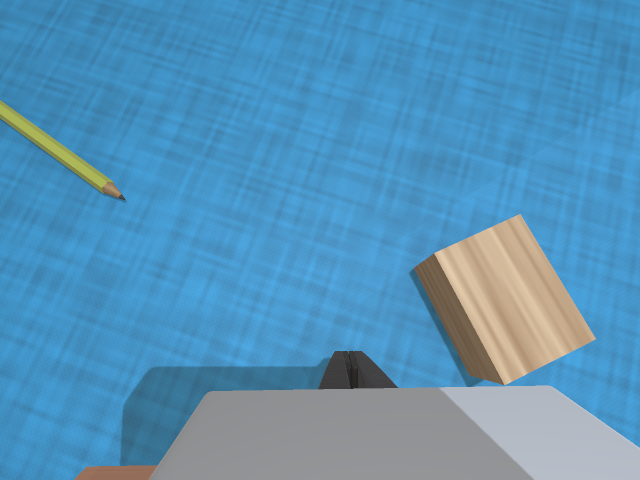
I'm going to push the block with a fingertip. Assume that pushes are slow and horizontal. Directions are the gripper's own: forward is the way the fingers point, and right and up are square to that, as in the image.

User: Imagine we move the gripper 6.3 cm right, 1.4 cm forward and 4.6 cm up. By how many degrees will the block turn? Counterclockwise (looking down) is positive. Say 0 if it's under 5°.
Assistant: -47

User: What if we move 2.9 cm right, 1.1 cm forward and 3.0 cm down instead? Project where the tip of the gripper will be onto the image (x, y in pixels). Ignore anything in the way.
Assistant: (417, 430)
